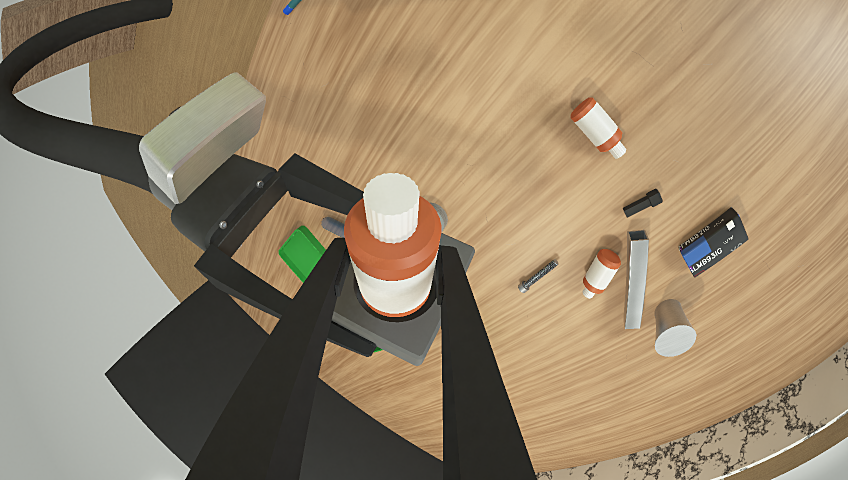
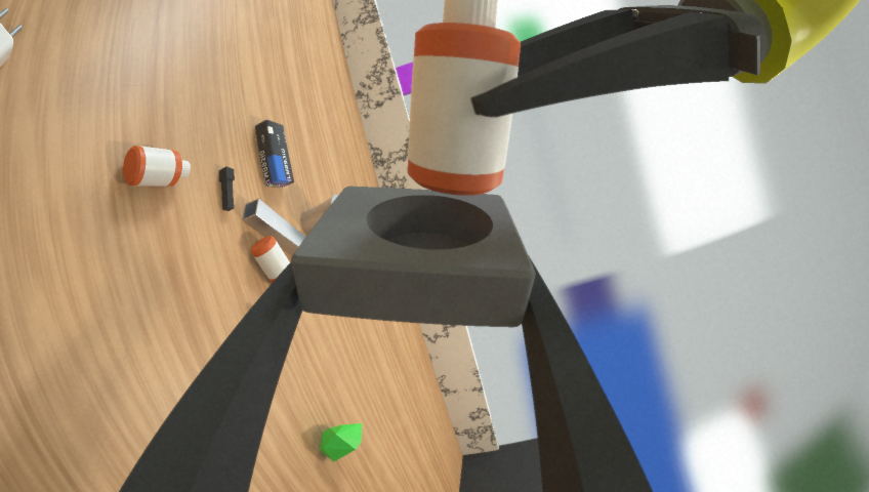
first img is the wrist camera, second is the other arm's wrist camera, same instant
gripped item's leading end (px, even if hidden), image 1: (395, 285)
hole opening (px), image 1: (396, 281)
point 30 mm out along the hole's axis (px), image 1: (396, 243)
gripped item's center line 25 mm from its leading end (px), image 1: (393, 253)
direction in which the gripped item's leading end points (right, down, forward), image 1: [-0.06, 0.53, 0.85]
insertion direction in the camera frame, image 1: [-0.08, 0.53, 0.84]
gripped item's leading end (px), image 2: (454, 180)
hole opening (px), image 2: (429, 217)
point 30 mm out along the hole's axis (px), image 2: (436, 112)
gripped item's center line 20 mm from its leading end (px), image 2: (461, 110)
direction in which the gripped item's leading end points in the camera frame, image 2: [-0.07, 0.86, 0.51]
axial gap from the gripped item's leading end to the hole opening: 10.8 mm
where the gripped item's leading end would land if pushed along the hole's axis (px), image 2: (451, 214)
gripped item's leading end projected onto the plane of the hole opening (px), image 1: (395, 296)
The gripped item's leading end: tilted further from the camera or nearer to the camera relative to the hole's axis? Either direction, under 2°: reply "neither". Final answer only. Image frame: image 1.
neither
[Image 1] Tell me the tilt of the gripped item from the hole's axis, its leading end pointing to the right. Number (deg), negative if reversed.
1
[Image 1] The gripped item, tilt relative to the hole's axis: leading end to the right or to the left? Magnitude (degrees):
1° right
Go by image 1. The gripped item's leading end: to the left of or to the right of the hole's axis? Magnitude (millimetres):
0.4 mm left
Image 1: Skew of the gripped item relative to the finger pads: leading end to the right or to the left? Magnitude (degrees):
1° right
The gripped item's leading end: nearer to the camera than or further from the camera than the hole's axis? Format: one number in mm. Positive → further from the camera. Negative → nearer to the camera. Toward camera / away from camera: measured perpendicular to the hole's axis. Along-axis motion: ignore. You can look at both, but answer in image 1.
-6.9
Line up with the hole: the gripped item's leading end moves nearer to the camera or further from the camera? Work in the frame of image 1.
further
